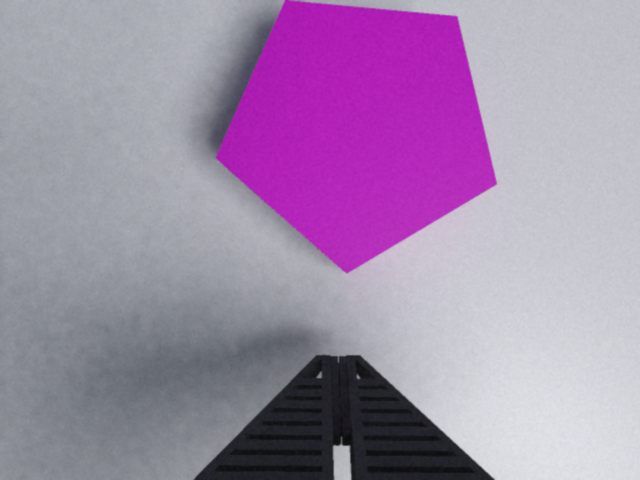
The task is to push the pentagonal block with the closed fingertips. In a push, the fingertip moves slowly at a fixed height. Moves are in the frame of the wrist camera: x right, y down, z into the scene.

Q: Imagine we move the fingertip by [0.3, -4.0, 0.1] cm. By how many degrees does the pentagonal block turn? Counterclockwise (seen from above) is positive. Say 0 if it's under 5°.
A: 0
